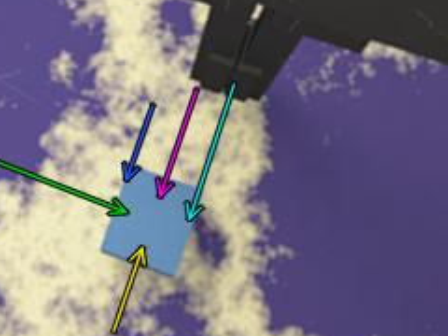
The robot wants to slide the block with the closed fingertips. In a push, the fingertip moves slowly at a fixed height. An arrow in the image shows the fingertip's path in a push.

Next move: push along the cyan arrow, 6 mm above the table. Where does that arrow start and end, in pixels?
From [234, 83] to [189, 219]

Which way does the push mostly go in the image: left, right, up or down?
down

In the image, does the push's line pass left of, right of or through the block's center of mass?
Right of it

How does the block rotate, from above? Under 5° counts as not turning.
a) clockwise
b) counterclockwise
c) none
a
